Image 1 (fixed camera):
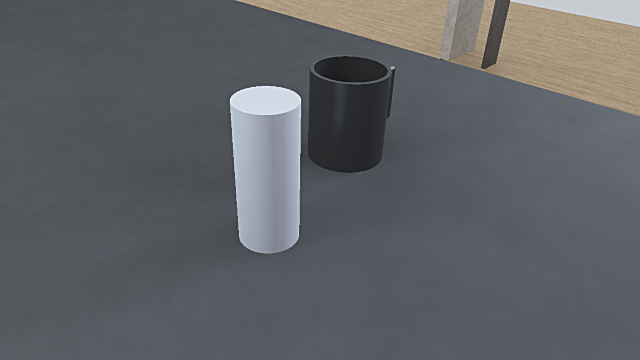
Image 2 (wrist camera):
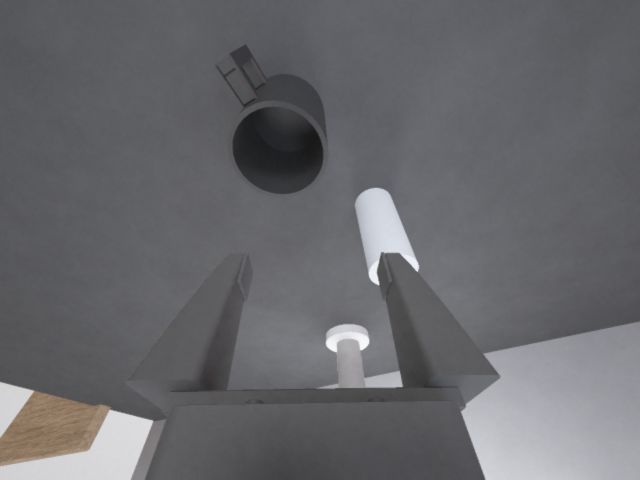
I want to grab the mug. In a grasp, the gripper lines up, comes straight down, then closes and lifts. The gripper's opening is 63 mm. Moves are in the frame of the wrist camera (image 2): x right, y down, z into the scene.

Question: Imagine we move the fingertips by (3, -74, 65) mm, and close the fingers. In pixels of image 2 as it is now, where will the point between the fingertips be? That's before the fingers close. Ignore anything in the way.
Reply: (320, 155)

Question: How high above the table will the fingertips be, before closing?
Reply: 81 mm

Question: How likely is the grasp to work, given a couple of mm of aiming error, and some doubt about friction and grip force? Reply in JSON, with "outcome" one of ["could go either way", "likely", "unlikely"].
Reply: {"outcome": "likely"}
